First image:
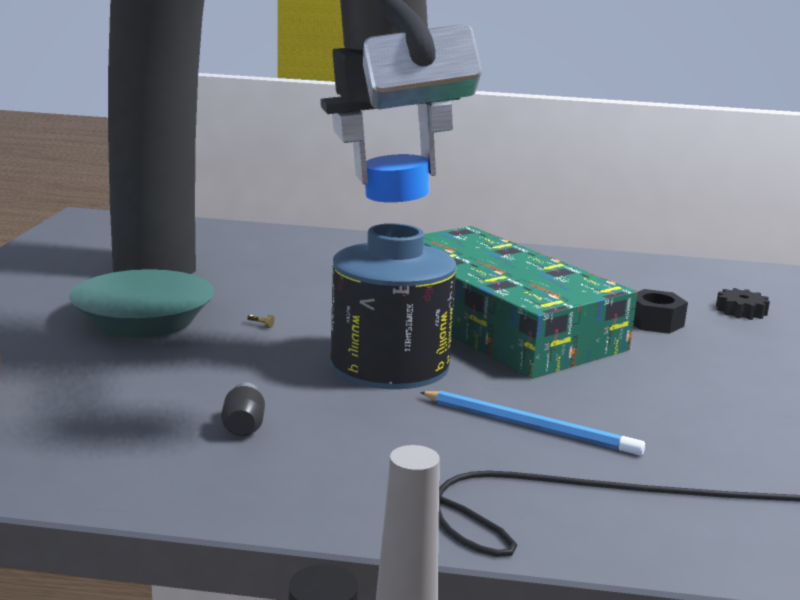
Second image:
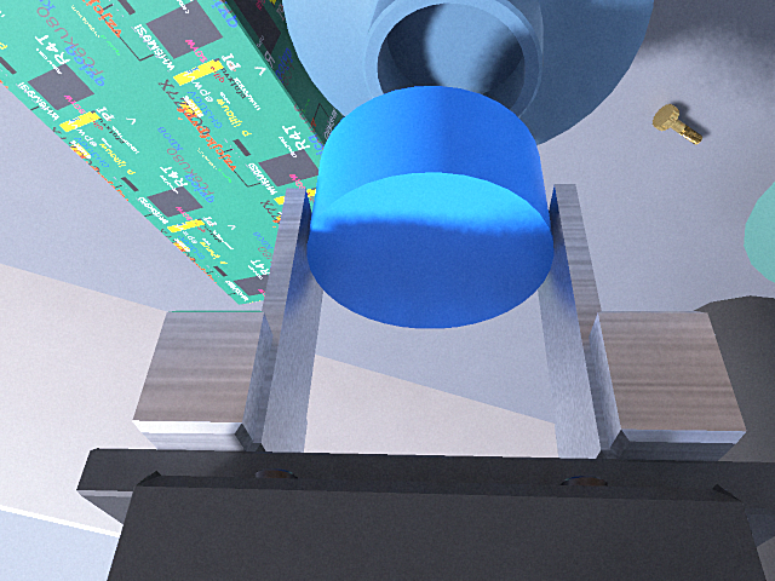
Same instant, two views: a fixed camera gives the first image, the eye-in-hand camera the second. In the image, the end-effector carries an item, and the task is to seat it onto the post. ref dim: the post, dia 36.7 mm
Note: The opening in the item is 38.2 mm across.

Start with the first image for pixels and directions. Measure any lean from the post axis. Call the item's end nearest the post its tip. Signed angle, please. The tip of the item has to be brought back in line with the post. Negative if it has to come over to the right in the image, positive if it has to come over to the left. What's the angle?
6°
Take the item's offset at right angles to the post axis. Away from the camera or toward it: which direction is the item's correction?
Toward the camera.
